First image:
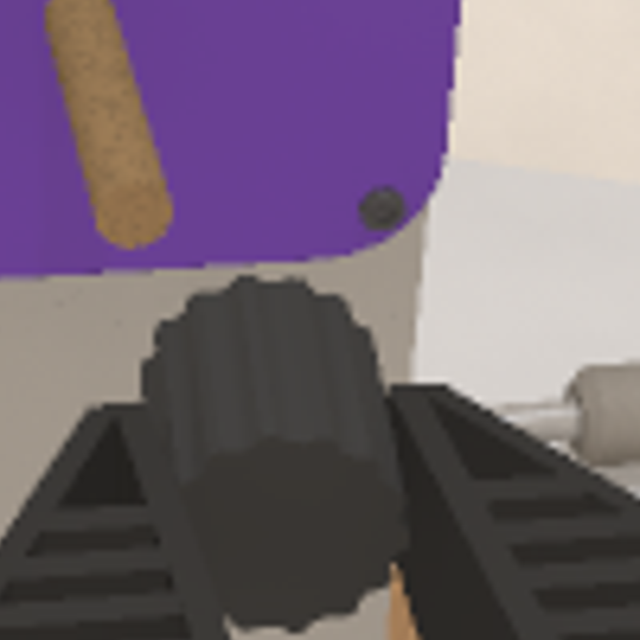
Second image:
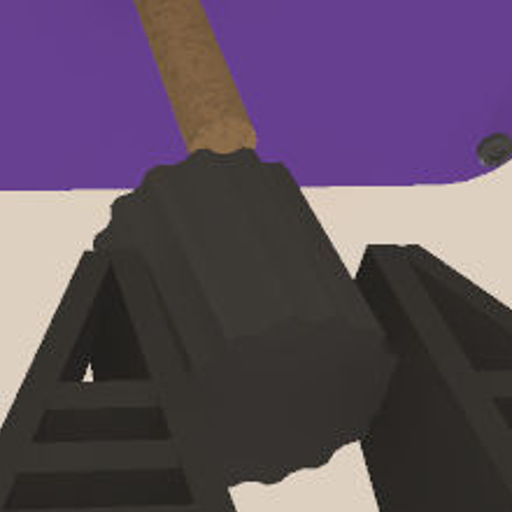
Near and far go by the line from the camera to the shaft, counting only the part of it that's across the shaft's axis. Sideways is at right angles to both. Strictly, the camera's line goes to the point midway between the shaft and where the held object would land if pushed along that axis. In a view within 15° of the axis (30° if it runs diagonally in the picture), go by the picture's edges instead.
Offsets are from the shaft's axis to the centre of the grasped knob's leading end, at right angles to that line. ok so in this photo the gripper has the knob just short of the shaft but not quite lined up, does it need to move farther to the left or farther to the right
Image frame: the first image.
farther to the left
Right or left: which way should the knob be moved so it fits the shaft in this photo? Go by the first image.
left
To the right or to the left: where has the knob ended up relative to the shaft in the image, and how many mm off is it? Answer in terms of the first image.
To the right, 5.5 mm
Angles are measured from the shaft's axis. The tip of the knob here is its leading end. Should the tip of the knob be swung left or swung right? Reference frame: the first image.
It should be swung left.
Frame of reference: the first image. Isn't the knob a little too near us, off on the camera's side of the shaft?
No
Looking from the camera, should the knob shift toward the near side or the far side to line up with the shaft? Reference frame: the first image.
Near side
